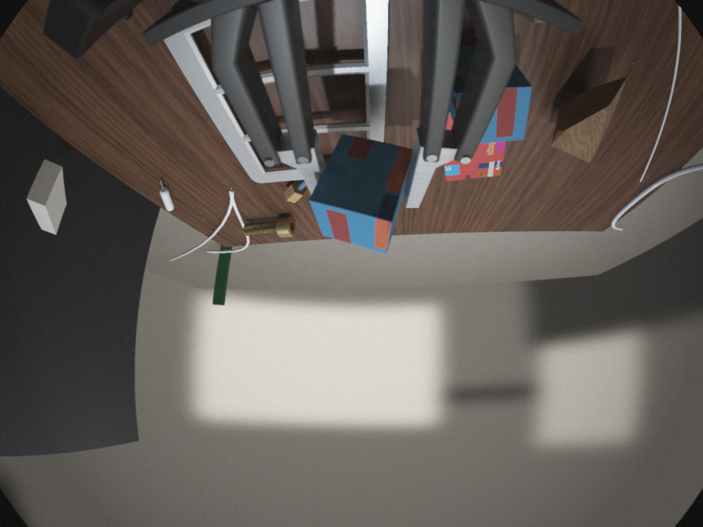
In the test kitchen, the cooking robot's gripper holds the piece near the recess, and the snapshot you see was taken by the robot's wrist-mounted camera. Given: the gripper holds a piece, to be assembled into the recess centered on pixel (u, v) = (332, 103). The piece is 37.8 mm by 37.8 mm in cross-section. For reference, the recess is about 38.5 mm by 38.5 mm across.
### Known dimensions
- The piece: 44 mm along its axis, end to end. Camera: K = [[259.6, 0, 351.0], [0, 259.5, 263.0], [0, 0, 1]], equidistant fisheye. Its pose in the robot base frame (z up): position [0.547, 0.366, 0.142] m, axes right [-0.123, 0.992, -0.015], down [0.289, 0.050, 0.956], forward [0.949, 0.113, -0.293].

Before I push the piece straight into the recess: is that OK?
Not yet. Swing the piece's back end 18° right, pivoting on its leading end. Move the piece 25 mm left and 19 mm to the near side. Then guide it straight in.

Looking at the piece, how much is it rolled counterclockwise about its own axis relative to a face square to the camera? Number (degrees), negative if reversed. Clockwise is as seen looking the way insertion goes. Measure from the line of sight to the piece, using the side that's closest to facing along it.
12

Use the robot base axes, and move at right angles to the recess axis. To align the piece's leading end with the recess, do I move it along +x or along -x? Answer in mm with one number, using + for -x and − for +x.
15

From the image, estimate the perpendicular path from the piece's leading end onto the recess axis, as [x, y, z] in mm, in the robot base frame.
[-15.4, -27.6, 0.0]

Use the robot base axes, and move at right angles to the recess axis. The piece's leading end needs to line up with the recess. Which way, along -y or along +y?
-y

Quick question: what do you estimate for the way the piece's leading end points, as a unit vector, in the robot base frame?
[-0.04, 0.30, -0.95]

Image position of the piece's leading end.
(376, 163)

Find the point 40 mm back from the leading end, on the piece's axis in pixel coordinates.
(354, 222)

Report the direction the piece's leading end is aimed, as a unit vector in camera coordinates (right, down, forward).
[0.32, -0.90, 0.28]

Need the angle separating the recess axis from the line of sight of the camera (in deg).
38°

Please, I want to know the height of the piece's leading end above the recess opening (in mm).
32 mm

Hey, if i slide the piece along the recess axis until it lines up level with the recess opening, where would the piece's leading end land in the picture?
(374, 125)
